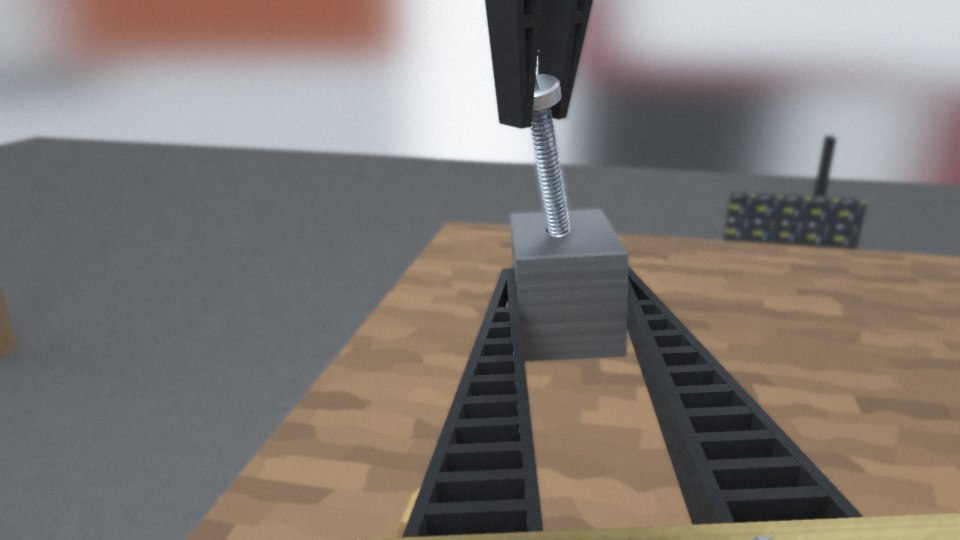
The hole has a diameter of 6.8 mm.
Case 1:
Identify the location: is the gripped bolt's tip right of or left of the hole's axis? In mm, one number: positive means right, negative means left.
0.4

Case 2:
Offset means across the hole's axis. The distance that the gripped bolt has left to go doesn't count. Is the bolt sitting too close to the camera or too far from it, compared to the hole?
Too close

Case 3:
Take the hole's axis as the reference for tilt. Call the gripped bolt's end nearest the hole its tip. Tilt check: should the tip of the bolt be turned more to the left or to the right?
left

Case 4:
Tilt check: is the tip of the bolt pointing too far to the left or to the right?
right

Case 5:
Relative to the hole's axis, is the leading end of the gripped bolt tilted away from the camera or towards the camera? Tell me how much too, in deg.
Away, 18 degrees

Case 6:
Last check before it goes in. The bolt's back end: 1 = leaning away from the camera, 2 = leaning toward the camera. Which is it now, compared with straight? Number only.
2

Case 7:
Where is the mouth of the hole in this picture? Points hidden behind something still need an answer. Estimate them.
(558, 230)

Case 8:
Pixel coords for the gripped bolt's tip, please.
(559, 231)

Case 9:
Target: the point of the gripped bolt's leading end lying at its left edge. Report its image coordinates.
(548, 232)

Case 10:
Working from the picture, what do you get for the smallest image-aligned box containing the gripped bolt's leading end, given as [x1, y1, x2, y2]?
[548, 225, 570, 238]

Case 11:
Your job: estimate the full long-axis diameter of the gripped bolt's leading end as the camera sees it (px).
22 px

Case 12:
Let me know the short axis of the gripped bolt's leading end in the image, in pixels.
12 px

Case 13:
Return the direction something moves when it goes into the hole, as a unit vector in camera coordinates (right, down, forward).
[0.06, 0.93, 0.35]

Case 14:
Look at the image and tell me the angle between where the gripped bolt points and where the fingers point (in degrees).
19 degrees

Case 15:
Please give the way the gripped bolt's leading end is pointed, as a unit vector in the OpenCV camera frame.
[0.21, 0.77, 0.60]

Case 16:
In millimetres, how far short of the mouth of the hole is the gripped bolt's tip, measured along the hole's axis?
1.0 mm

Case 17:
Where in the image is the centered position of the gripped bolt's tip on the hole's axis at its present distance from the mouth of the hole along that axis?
(558, 226)

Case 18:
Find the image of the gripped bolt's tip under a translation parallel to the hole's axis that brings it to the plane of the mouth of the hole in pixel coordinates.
(559, 235)
